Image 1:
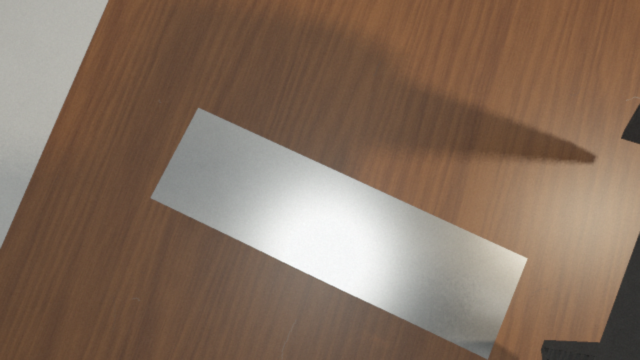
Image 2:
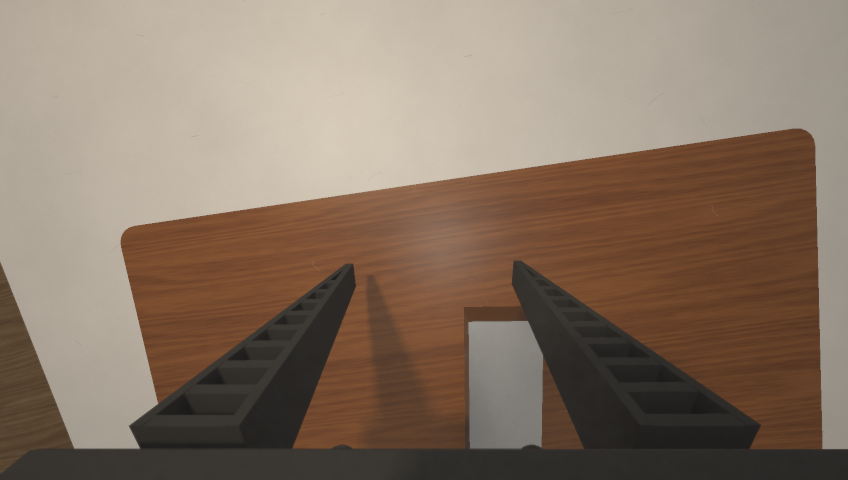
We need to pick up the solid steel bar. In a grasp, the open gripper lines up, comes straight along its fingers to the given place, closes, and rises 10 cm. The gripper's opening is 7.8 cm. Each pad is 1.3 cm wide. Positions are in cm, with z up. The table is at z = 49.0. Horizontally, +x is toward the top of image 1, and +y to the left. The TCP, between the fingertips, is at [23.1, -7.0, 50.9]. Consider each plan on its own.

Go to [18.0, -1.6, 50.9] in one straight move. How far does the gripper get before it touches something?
About 6.1 cm

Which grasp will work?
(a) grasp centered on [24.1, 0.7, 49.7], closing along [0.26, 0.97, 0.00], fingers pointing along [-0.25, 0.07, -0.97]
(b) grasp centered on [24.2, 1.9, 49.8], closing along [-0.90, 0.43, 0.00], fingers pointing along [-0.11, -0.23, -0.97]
(b)

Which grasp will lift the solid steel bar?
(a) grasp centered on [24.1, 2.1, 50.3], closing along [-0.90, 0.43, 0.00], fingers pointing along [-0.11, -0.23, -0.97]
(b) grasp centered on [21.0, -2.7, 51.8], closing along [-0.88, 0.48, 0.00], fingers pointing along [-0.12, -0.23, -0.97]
(a)

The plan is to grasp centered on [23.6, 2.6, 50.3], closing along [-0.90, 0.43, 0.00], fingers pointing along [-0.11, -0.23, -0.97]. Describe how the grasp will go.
It's held firmly, and lifts cleanly.

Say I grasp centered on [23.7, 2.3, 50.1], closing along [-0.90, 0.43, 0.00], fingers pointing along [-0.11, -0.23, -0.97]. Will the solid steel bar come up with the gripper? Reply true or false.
true

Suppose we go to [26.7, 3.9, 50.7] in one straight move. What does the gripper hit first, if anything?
The solid steel bar

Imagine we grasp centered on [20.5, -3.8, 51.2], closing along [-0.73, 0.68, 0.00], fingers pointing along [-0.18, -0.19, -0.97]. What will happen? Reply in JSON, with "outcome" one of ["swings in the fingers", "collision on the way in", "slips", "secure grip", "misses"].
{"outcome": "slips"}

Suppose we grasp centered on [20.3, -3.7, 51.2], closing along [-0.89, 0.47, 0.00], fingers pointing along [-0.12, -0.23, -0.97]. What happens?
It slips out of the fingers as they lift.

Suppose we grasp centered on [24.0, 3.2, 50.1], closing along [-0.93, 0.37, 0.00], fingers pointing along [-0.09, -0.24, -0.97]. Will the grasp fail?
No.

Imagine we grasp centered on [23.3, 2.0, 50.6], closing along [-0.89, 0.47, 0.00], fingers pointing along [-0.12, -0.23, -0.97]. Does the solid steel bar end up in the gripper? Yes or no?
Yes

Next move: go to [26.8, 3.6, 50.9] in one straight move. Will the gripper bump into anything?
Yes
